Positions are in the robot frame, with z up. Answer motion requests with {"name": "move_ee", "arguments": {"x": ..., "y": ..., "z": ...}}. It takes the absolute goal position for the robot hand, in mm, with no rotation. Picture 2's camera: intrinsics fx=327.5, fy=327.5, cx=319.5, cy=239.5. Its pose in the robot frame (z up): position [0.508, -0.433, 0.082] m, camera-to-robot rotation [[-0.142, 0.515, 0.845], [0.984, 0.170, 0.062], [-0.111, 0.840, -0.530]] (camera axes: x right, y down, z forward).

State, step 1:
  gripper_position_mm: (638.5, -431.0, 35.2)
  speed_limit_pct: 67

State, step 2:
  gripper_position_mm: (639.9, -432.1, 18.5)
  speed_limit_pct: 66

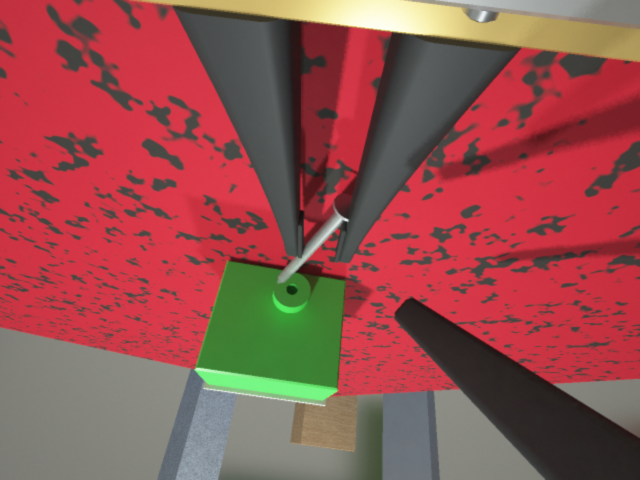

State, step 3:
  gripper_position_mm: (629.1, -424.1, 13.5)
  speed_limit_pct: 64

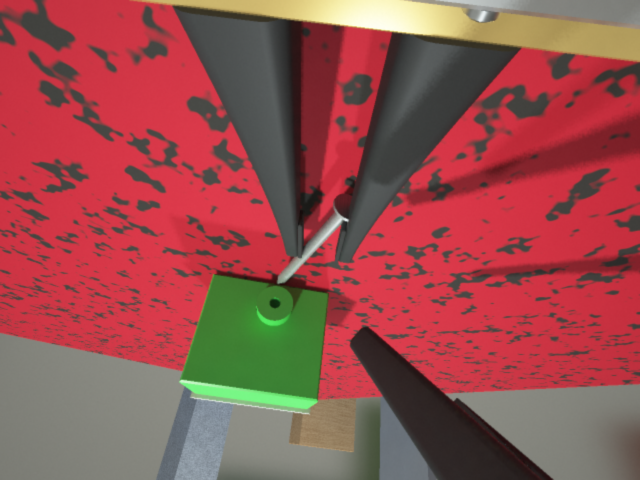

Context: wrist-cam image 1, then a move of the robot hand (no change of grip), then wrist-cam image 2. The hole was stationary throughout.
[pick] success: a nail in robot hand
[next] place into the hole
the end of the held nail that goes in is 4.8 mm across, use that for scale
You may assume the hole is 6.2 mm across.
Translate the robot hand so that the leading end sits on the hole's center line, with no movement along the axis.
{"name": "move_ee", "arguments": {"x": 629.1, "y": -424.2, "z": 17.9}}
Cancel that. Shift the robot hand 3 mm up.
{"name": "move_ee", "arguments": {"x": 629.1, "y": -424.1, "z": 16.5}}
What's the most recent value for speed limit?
64%
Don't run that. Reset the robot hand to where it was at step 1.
{"name": "move_ee", "arguments": {"x": 638.5, "y": -431.0, "z": 35.2}}
